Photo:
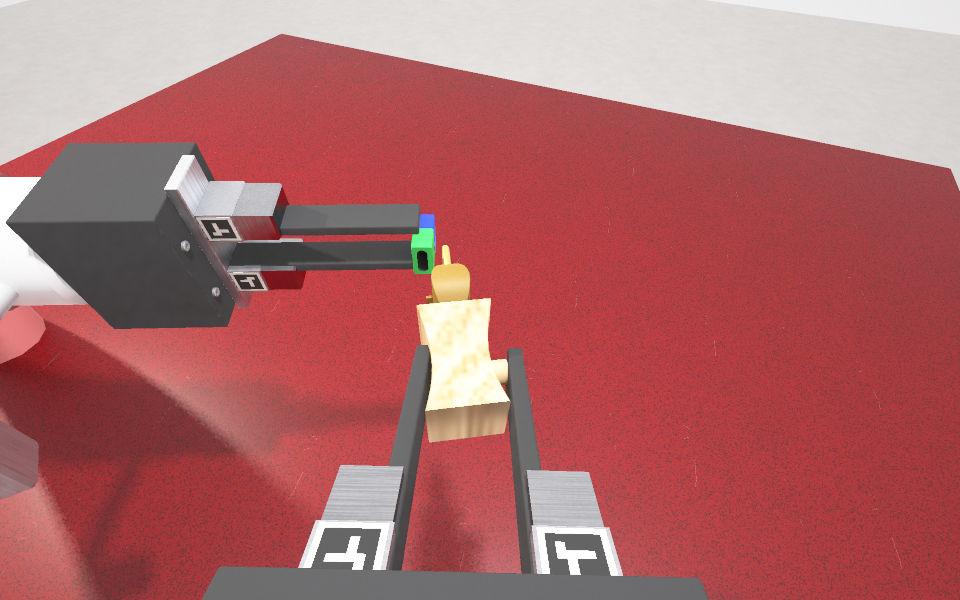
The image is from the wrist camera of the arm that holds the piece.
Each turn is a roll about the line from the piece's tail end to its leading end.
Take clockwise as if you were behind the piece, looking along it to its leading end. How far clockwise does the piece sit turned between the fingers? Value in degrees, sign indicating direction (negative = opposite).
0.0
